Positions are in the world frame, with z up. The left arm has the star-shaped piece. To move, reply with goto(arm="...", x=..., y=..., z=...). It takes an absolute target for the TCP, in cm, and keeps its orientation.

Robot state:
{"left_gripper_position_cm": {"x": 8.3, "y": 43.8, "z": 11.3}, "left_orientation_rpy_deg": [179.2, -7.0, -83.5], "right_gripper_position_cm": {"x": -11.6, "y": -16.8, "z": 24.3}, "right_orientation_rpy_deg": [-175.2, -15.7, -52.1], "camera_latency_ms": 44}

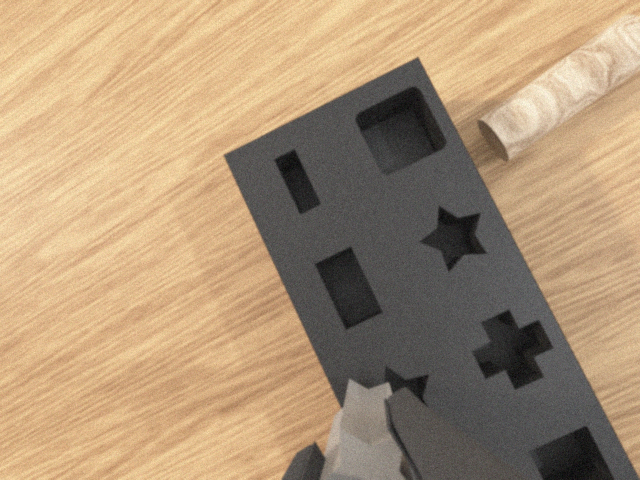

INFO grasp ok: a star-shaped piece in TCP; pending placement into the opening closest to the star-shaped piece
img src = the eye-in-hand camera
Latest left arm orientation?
[179.2, -7.0, -83.5]
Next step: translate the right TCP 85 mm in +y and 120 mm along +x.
goto(arm="right", x=0.4, y=-8.3, z=24.3)
